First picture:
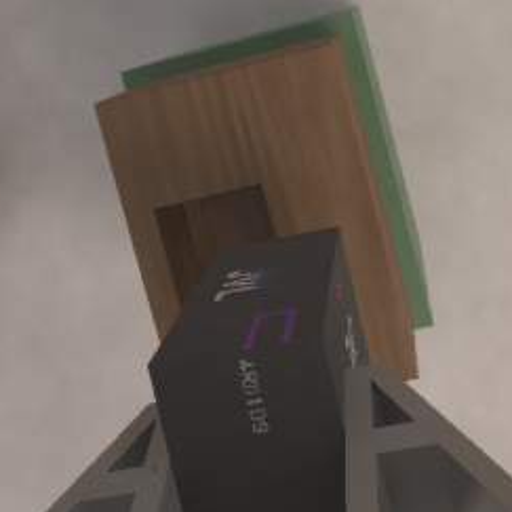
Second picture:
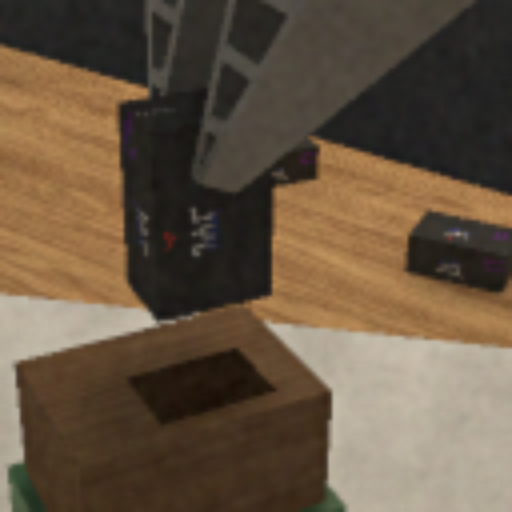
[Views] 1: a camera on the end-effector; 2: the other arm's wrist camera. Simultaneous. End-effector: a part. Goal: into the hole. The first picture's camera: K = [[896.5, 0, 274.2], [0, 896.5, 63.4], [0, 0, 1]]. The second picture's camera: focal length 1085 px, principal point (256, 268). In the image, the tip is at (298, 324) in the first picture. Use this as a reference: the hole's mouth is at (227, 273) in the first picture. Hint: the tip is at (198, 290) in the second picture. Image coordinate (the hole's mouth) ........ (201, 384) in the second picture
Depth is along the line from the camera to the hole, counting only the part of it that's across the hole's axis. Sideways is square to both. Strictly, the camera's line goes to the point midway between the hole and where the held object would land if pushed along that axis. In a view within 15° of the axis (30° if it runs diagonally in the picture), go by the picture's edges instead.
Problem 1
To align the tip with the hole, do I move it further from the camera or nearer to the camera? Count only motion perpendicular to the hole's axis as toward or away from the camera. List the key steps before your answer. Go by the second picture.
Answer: The second picture: tip at (198, 290), hole at (201, 384)
The first picture: tip at (298, 324), hole at (227, 273)
Let g be the gap along the axis, d the offset away from the second picture's camera, and s the offset to the right in the second picture
s ≈ -0.4 mm
In the second picture it looks 21.5 mm out along the axis: 0.82 g + 0.57 d = 21.5
In the first picture it looks 13.3 mm across the axis (right is positive): 0.96 d + 0.29 s = 13.3
Solving: g = 16.5 mm, d = 14.0 mm
Answer: nearer

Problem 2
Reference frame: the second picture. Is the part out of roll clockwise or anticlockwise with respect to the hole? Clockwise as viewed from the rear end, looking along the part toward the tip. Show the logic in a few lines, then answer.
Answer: Across its tip, its midline runs from (142, 303) to (253, 277)
Matched to the hole, that would run from (142, 304) to (252, 276)
So it's rolled about 2° clockwise
Answer: clockwise

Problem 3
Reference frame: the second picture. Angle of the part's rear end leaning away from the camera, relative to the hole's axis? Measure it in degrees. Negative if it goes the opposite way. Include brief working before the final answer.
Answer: Tip at (198, 290)
30 mm back along its center line: (196, 169)
If it were straight, that would be at (198, 169)
The difference has a component of 0.0 px further from the camera
At about 1.88 px/mm, that's 0.0 / 1.88 = 0.0 mm
Its rear end leans asin(0.0 / 30) = 0° that way
Answer: 0
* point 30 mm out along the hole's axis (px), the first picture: (192, 340)
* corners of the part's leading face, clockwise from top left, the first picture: (219, 249), (339, 225), (379, 399), (259, 419)
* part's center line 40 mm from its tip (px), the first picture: (267, 454)
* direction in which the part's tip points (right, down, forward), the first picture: [0.11, -0.07, 0.99]
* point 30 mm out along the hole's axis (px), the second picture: (200, 267)
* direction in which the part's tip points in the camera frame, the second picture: [-0.01, 0.88, 0.48]
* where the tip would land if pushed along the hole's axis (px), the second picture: (199, 350)
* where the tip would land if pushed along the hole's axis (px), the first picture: (307, 289)

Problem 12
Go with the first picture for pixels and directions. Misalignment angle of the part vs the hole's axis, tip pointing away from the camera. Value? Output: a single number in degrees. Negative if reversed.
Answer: 1
